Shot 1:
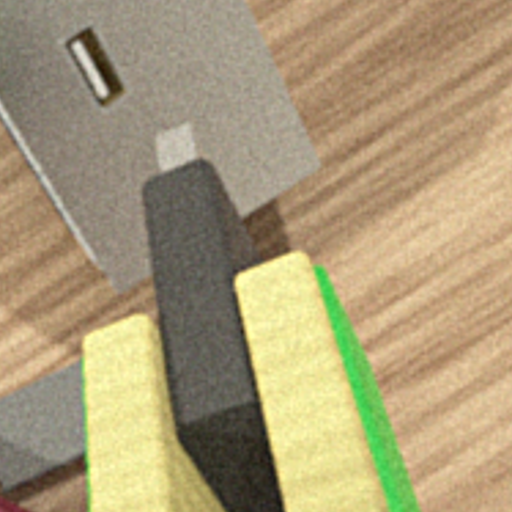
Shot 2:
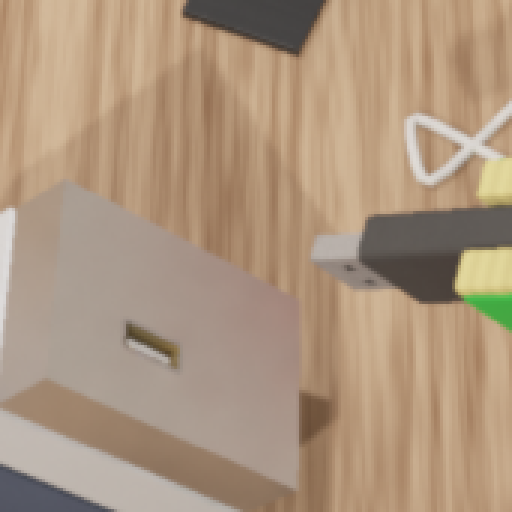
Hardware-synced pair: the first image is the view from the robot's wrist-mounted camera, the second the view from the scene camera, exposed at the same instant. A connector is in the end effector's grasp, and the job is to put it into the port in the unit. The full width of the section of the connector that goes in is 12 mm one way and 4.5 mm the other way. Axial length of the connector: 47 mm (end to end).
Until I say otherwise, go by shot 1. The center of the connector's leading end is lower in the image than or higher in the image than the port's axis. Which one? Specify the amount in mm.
lower, 2.1 mm
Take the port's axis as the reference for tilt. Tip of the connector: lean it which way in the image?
Left
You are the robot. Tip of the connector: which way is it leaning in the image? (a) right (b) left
a
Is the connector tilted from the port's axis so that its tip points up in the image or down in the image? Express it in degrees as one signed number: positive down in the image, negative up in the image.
-15
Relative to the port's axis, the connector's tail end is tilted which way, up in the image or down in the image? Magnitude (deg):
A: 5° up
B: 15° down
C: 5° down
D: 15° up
B
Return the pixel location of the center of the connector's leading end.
(192, 167)
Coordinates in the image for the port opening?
(96, 67)
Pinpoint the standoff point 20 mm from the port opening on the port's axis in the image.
(134, 101)
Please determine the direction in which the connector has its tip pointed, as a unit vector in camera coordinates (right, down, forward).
[0.00, -0.64, 0.77]
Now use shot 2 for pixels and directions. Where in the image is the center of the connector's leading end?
(335, 263)
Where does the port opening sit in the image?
(152, 346)
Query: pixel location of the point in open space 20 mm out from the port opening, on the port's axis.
(230, 305)
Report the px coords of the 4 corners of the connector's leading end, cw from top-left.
(315, 235), (361, 265), (354, 291), (308, 260)
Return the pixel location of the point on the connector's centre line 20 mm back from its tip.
(435, 258)
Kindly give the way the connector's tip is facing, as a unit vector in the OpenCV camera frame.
[-0.69, 0.05, 0.72]
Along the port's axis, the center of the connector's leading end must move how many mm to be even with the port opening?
42.5 mm
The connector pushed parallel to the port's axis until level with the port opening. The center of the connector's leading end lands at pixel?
(160, 353)
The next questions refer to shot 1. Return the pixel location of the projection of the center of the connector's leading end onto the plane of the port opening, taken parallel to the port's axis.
(99, 81)
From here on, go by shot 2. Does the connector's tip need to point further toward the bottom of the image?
Yes
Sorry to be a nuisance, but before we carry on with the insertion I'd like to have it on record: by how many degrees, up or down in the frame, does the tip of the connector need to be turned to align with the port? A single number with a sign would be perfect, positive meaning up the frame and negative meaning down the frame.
-18°
